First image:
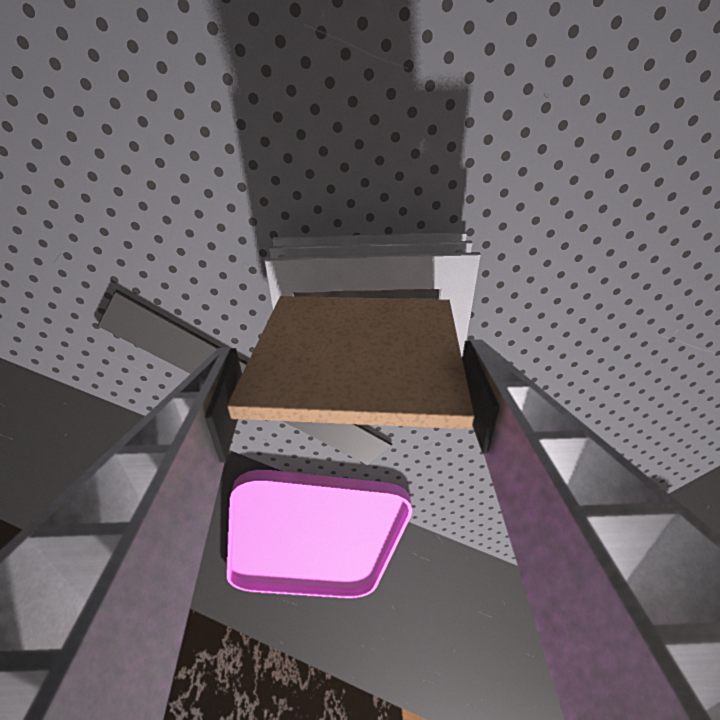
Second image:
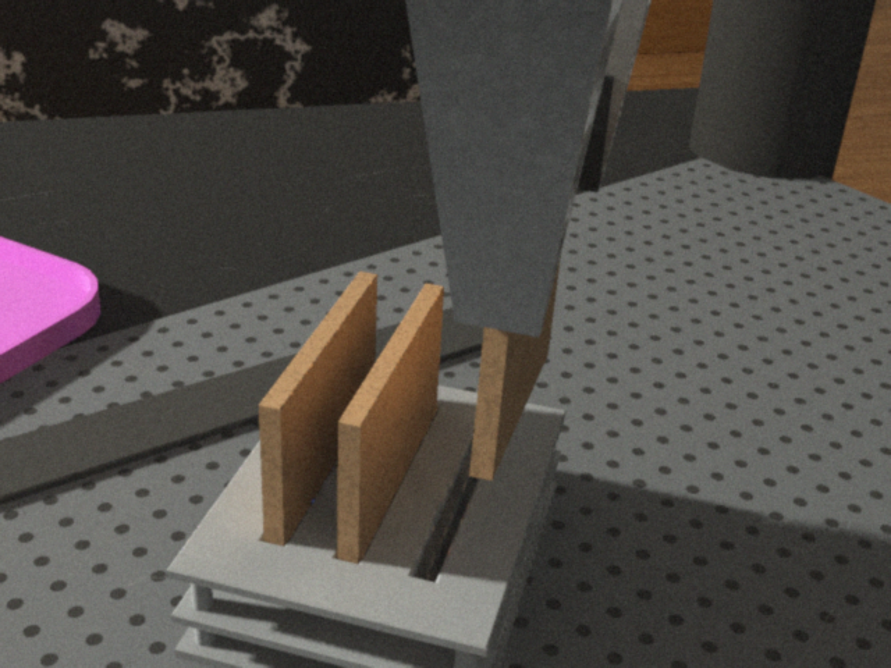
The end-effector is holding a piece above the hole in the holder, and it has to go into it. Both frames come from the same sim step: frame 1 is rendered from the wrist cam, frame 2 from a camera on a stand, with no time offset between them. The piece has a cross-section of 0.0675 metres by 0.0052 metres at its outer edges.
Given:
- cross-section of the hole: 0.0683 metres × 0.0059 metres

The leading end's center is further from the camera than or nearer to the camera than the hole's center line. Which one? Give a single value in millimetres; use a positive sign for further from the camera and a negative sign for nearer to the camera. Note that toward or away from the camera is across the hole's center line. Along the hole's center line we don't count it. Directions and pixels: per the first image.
-11.0

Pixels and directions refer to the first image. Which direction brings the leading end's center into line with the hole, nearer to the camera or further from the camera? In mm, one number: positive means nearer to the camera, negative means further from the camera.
-11.0

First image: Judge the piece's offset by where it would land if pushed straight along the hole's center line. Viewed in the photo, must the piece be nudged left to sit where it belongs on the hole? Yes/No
No

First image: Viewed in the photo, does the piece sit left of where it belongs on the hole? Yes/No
Yes
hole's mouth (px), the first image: (366, 297)
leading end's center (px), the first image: (363, 303)
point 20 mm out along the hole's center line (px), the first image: (368, 318)
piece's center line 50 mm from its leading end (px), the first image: (352, 383)
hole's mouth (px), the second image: (461, 489)
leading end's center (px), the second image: (512, 409)
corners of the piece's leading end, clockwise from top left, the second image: (529, 352), (548, 355), (492, 481), (469, 476)
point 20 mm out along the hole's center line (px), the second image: (466, 426)
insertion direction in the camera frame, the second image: [-0.05, 0.85, 0.52]
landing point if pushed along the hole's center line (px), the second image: (504, 492)
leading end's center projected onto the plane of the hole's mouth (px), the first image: (361, 275)
